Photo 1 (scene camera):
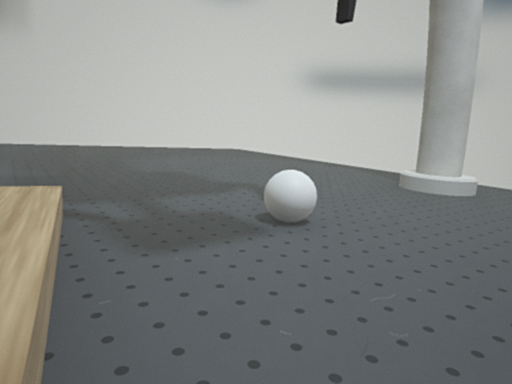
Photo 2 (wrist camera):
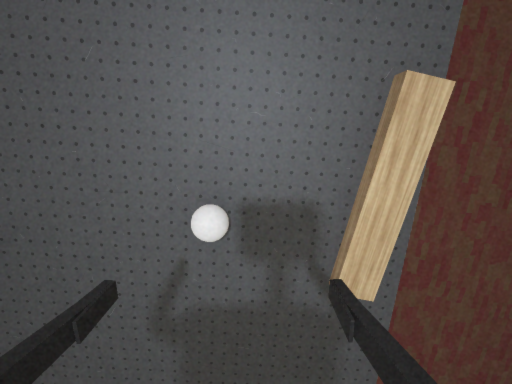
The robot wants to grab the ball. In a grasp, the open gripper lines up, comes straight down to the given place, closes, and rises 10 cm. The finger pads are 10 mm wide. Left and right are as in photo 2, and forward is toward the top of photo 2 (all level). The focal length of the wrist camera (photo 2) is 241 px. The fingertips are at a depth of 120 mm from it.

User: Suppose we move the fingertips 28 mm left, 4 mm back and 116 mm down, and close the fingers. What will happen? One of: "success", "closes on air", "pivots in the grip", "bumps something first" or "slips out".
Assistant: success

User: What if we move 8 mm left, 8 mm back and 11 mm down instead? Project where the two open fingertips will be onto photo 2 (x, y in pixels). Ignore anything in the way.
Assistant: (115, 289) and (307, 288)

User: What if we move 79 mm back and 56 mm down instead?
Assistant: (169, 331) and (301, 331)
